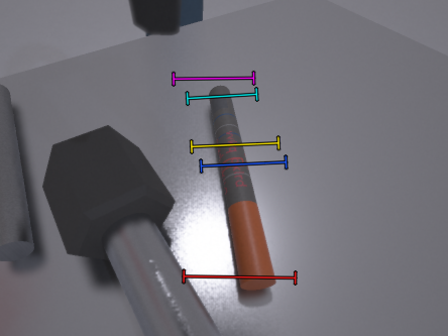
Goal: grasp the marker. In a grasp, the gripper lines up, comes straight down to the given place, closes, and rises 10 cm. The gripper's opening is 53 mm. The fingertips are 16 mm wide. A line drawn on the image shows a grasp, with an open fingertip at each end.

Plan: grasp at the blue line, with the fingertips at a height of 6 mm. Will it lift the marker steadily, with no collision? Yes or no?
Yes
